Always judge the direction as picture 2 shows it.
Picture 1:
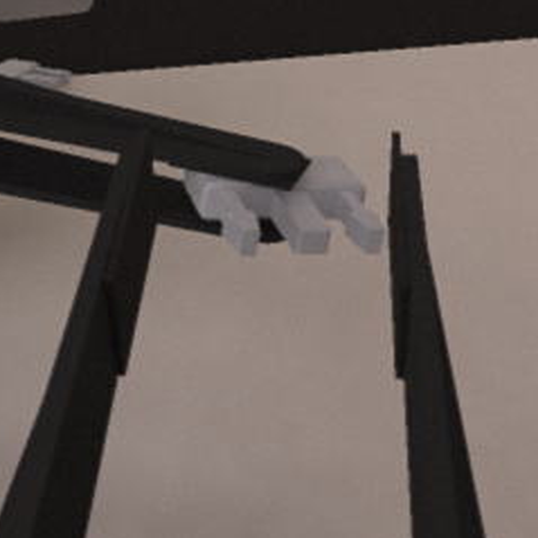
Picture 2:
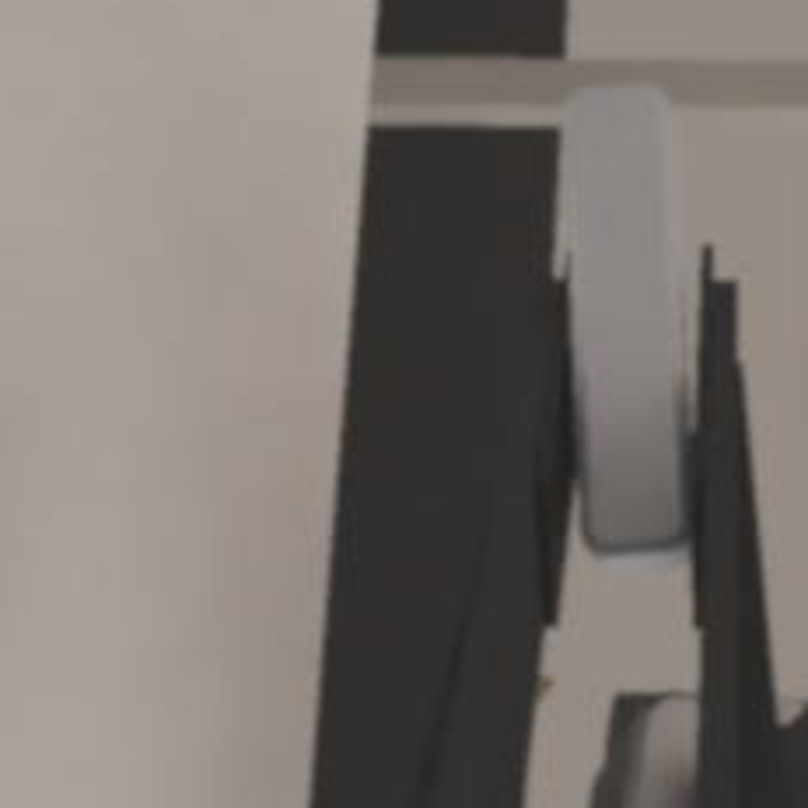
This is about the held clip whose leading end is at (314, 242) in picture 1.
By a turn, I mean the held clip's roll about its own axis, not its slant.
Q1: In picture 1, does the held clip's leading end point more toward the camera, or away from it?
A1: toward

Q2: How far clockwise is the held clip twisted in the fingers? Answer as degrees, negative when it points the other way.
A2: -5
